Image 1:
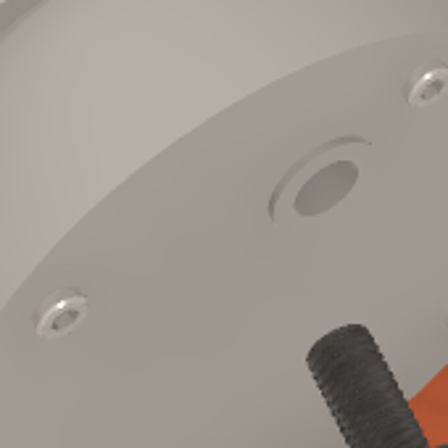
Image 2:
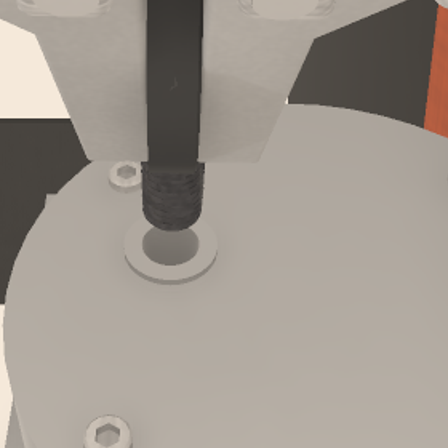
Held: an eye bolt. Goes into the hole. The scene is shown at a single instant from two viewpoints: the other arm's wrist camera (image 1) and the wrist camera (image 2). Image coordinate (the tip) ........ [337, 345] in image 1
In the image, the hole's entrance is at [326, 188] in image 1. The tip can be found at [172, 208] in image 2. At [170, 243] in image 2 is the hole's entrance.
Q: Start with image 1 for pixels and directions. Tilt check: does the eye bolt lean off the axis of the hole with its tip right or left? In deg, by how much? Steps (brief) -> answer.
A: Tip at [337, 345]
10 mm back along its center line: [374, 418]
If it were straight, that would be at [385, 411]
The difference has a component of 13.1 px left
At about 9.45 px/mm, that's 13.1 / 9.45 = 1.4 mm
Its rear end leans asin(1.4 / 10) = 8° that way, so its tip points right
=> Right, 8°
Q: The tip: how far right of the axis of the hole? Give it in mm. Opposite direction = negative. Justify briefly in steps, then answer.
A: Tip at [337, 345], hole at [326, 188]
Gap along the axis ≈ 17.7 mm
Pushed straight in, it lands at [255, 235]
Its miss has a component of 84.8 px left
Scale that way ≈ 8.78 px/mm
Offset = 84.8 / 8.78 = 9.7 mm
=> -9.7
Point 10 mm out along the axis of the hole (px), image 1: [372, 247]
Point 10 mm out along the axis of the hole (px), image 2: [170, 197]
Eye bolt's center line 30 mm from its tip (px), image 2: [174, 37]
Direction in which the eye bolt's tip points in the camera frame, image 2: [-0.01, 0.63, 0.78]
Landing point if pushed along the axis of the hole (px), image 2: [172, 293]
